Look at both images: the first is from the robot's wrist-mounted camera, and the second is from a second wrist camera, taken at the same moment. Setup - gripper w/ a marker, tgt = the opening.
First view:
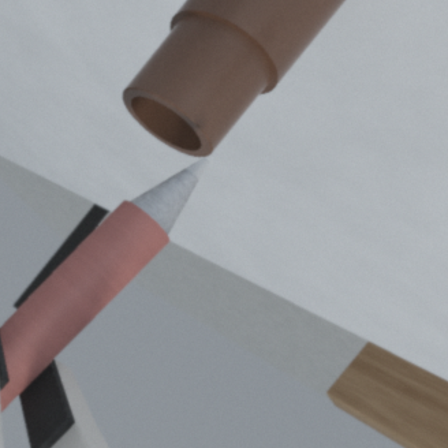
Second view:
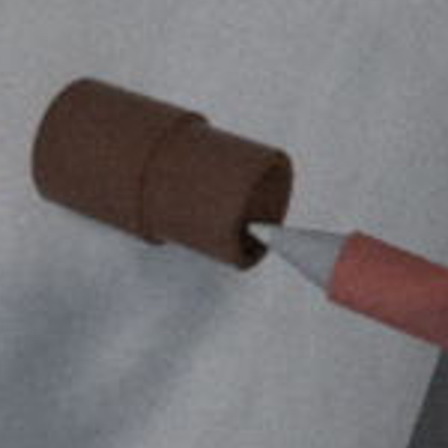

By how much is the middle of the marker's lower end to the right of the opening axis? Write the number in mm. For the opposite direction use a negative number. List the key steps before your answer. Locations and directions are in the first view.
Leading end at (206, 159), opening at (165, 124)
Gap along the axis ≈ 6.7 mm
Pushed straight in, it lands at (223, 137)
Its miss has a component of 54.2 px to the right
Scale that way ≈ 3.99 px/mm
Offset = 54.2 / 3.99 = 13.6 mm
=> 13.6
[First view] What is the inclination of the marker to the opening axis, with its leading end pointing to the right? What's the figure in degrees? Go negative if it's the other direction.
5
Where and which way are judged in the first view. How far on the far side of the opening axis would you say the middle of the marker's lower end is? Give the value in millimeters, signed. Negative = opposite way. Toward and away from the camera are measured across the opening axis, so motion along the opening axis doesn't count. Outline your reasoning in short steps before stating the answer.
The first view: leading end at (206, 159), opening at (165, 124)
The second view: leading end at (250, 227), opening at (264, 211)
Let g be the gap along the axis, d the offset away from the first view's camera, and s the offset to the right in the first view
s ≈ 13.6 mm
In the first view it looks 1.0 mm out along the axis: 0.95 g + 0.32 d - 0.01 s = 1.0
In the second view it looks 3.8 mm across the axis (down is positive): -0.78 d - 0.63 s = 3.8
Solving: g = 6.5 mm, d = -15.9 mm
=> -15.9
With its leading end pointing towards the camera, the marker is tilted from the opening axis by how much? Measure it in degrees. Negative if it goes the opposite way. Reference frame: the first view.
1
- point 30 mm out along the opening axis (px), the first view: (94, 211)
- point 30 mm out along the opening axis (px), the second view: (386, 255)
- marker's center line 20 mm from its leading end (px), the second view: (340, 264)
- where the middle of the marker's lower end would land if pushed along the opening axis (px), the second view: (222, 216)
